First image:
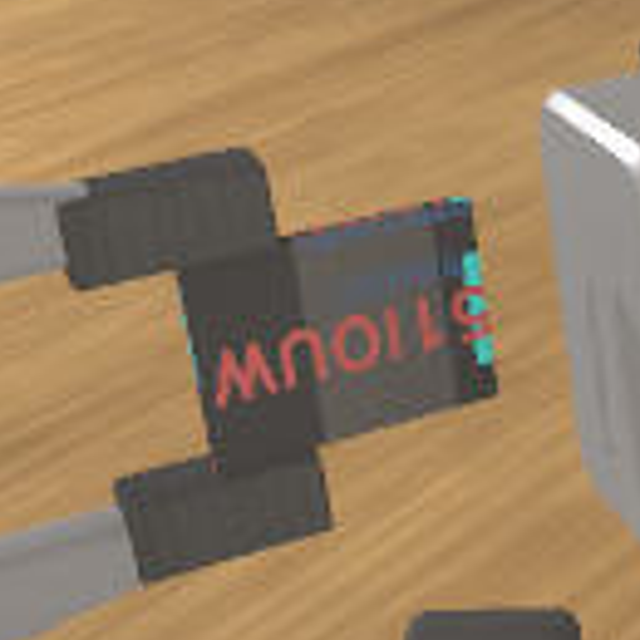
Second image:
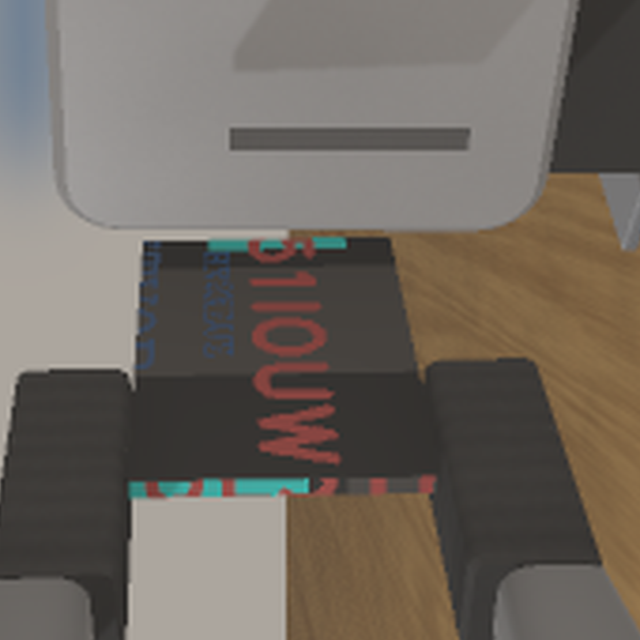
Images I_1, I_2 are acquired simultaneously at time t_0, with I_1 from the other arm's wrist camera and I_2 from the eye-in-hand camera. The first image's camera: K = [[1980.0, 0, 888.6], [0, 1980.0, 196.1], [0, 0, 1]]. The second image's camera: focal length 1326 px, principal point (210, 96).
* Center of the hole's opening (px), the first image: (597, 360)
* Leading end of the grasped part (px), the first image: (482, 295)
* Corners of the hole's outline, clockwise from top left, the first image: (580, 257), (589, 264), (613, 459), (605, 450)
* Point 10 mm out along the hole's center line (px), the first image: (514, 382)
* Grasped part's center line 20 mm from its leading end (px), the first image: (307, 340)
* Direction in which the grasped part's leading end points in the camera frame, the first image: [0.85, -0.22, 0.47]
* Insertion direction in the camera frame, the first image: [0.87, -0.22, 0.43]
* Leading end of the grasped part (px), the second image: (266, 246)
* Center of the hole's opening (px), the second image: (349, 139)
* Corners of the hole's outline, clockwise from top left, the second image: (230, 127), (470, 128), (467, 151), (229, 150)
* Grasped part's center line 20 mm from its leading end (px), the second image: (276, 383)
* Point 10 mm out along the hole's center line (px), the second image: (360, 195)
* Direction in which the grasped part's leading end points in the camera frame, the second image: [-0.01, -0.48, 0.88]
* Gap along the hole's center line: 10.7 mm
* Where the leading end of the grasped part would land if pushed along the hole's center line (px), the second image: (260, 184)
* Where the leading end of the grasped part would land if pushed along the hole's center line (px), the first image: (571, 273)
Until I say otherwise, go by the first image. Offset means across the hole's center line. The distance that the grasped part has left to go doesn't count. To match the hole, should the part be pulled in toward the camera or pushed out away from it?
Pulled in
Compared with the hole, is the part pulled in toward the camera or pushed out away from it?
Pushed out
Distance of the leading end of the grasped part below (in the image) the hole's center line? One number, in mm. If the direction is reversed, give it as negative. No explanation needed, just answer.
-10.5
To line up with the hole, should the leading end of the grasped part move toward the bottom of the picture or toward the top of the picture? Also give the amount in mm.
10.5 mm down
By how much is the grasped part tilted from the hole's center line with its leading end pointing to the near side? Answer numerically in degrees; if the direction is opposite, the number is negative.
-2
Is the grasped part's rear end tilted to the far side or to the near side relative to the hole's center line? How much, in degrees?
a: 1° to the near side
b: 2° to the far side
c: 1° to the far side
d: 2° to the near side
d
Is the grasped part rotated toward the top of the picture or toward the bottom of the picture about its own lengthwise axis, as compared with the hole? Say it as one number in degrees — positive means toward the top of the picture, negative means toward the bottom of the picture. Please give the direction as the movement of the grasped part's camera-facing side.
2
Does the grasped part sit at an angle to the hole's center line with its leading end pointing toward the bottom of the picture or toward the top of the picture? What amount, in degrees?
0°
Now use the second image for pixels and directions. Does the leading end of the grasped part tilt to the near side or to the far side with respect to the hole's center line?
Far side
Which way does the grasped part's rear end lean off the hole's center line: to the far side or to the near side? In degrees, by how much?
2° to the near side
